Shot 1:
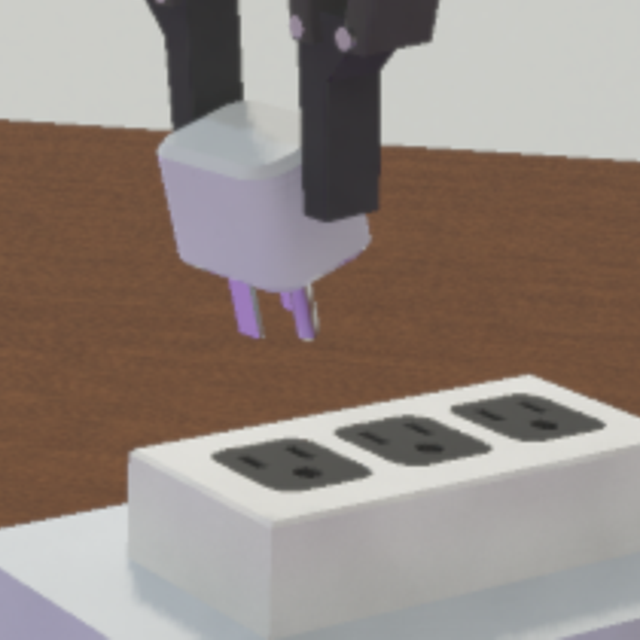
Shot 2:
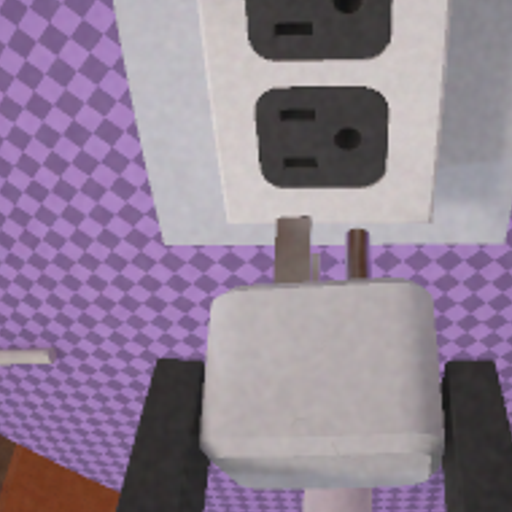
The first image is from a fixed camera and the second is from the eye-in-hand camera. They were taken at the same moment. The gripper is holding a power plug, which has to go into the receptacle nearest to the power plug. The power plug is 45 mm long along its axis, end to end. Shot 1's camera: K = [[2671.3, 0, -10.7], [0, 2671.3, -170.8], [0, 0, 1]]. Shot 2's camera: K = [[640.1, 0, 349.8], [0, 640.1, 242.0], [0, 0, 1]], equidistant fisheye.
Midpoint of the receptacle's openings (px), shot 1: (291,464)
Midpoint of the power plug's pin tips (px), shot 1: (290,328)
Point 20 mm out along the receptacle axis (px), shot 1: (293,372)
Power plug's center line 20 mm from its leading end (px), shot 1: (273,242)
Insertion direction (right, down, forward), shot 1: [-0.01, 0.99, 0.10]
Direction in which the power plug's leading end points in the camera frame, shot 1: [0.21, 0.95, 0.25]
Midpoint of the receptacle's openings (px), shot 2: (322,140)
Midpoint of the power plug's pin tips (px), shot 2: (326,235)
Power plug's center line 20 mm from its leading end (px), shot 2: (326,331)
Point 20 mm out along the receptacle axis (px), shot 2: (318,193)
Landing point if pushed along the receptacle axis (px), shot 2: (330,148)
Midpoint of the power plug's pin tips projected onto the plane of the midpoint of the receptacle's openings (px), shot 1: (287,468)

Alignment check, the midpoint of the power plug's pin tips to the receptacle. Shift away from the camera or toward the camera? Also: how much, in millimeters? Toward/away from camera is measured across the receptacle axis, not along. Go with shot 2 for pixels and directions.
Toward, 2.2 mm

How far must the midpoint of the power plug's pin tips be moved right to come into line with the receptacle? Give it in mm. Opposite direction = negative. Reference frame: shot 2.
-1.9

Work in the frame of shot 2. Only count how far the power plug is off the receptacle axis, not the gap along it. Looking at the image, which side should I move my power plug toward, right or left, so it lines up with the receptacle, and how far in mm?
Left, 1.9 mm

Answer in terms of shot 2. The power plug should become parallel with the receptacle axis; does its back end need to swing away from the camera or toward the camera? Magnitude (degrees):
Toward, 16°

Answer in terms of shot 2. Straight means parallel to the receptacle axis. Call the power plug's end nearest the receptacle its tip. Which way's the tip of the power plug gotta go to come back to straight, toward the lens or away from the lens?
Away

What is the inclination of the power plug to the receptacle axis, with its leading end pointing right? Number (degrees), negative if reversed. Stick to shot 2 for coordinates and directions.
-2

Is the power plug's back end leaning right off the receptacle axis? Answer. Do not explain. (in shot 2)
Yes

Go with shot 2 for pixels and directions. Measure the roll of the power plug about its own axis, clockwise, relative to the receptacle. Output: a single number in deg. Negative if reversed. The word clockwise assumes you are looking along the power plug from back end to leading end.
-5

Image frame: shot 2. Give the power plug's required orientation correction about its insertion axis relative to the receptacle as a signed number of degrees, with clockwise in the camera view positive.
5°

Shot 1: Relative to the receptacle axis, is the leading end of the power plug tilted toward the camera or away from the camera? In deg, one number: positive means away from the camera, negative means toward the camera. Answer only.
10

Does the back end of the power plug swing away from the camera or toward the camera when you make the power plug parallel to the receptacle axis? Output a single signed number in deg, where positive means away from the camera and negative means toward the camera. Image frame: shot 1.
10
